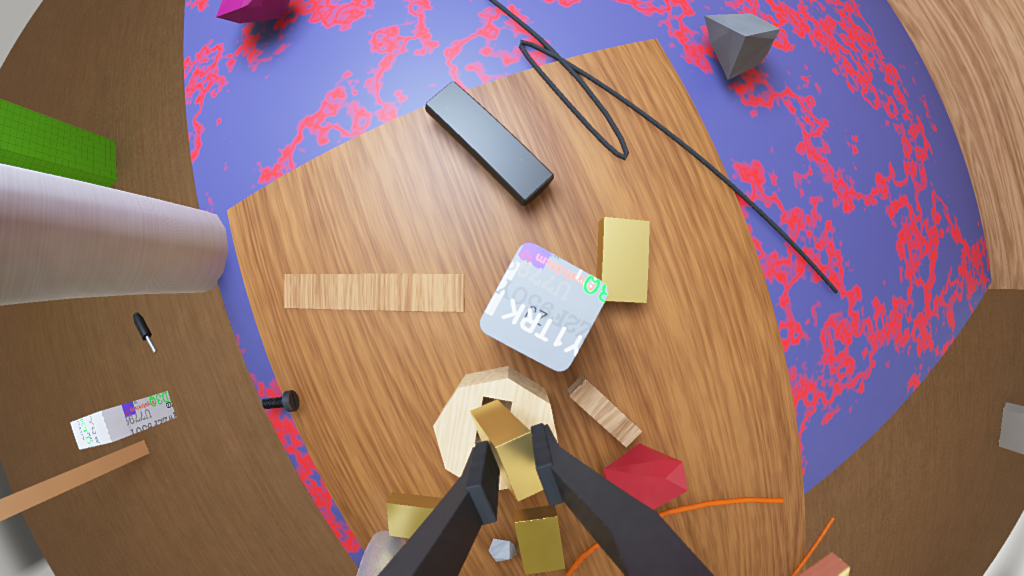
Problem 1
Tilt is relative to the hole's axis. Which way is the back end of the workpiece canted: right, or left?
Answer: It's canted right.

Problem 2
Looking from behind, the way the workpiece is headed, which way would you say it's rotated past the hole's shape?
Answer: Counterclockwise.

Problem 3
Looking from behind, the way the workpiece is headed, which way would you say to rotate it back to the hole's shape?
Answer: Clockwise.

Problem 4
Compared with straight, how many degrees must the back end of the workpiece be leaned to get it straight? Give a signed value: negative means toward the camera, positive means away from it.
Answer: +3°

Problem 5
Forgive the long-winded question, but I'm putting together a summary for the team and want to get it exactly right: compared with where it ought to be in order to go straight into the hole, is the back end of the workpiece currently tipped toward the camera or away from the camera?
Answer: Toward

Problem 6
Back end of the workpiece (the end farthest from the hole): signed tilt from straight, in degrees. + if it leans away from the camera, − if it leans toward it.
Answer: -3°

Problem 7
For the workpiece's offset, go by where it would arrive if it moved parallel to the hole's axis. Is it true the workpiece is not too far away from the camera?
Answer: Yes
